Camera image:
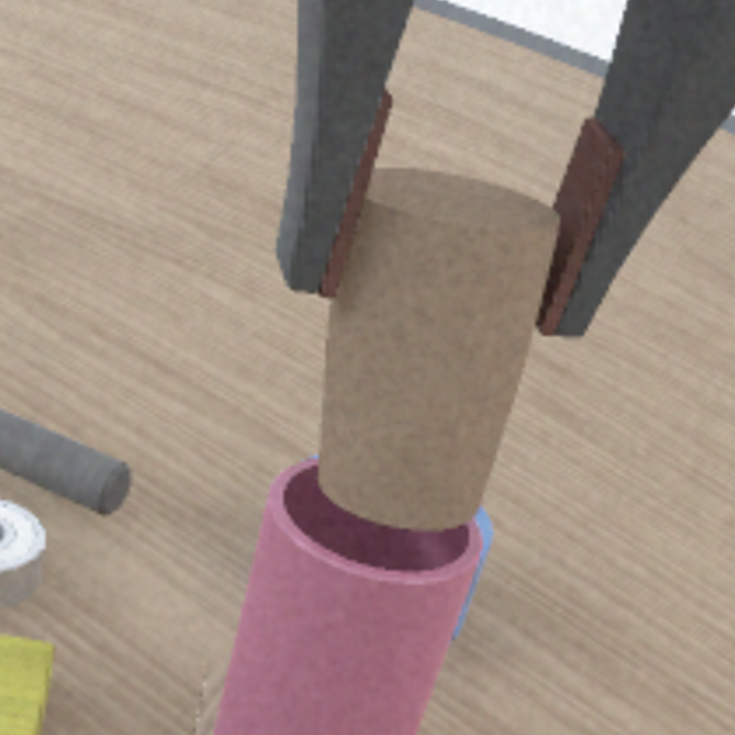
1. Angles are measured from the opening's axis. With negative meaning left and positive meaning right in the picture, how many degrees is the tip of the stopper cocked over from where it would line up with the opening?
4°
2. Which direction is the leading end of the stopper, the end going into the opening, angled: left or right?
right
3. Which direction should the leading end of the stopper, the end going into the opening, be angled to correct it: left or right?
left
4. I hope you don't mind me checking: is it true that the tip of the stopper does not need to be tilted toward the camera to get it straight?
Yes
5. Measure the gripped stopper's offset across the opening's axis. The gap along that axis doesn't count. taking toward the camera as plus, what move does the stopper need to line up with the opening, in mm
+1.3 mm
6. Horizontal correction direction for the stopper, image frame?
left
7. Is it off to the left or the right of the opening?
right
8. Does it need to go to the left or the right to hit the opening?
left
